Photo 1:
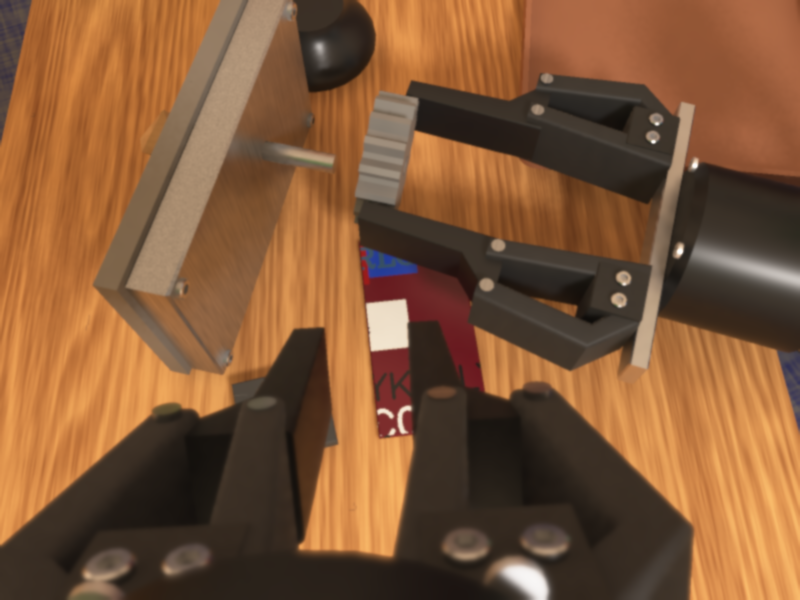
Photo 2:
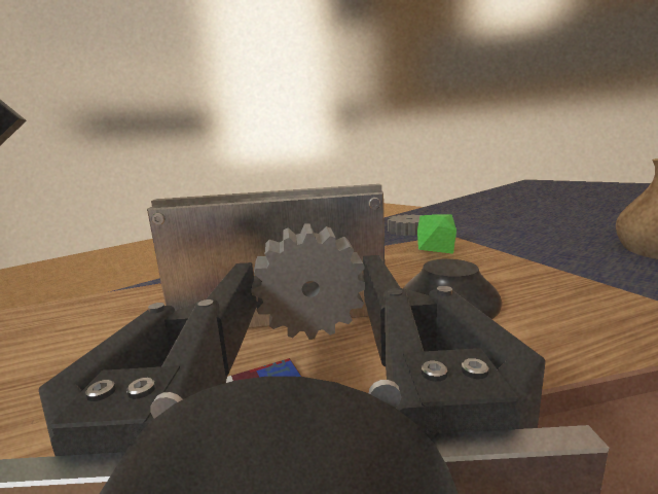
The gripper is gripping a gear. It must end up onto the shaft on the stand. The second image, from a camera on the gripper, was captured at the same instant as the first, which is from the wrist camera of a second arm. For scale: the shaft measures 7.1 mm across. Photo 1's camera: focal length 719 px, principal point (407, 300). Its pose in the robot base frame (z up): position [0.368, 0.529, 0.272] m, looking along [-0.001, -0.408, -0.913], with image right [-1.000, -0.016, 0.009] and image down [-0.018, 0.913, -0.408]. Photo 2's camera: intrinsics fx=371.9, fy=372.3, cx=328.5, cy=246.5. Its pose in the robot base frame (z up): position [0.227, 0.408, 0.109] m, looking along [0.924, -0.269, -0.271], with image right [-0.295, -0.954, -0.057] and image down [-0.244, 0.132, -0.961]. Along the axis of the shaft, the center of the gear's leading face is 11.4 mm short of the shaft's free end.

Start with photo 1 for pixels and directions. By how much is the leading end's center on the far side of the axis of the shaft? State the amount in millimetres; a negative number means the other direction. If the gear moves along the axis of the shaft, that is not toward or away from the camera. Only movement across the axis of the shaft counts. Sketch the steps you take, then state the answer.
Photo 1: leading end at (368, 158), shaft at (335, 164)
Photo 2: leading end at (308, 275), shaft at (297, 270)
Let g be the gap along the axis, d the offset away from photo 1's camera, and s the offset downward in photo 1
s ≈ -4.4 mm
In photo 1 it looks 11.5 mm out along the axis: 0.98 g + 0.22 d = 11.5
In photo 2 it looks 2.6 mm out along the axis: 0.33 g + 0.76 d + 0.56 s = 2.6
Solving: g = 11.3 mm, d = 1.7 mm
Final answer: 1.7
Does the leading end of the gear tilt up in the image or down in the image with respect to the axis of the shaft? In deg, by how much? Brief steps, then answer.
Leading end at (368, 158)
10 mm back along its center line: (394, 163)
If it were straight, that would be at (394, 163)
The difference has a component of 0.2 px down in the image
At about 2.77 px/mm, that's 0.2 / 2.77 = 0.1 mm
Its back end leans asin(0.1 / 10) = 1° that way, so its leading end points up in the image
Final answer: up, 1°
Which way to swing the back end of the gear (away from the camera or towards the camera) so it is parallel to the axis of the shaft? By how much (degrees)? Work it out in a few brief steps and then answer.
If it were straight, the gear would be seen about 80° from end-on
It's seen about 84° from end-on
Its back end leans 84 - 80 = 4° away from the camera, so its leading end points towards the camera
Final answer: towards, 4°
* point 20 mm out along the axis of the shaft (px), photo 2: (298, 285)
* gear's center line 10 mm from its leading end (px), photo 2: (309, 285)
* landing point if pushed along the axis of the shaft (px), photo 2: (307, 267)
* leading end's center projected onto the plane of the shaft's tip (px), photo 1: (338, 152)
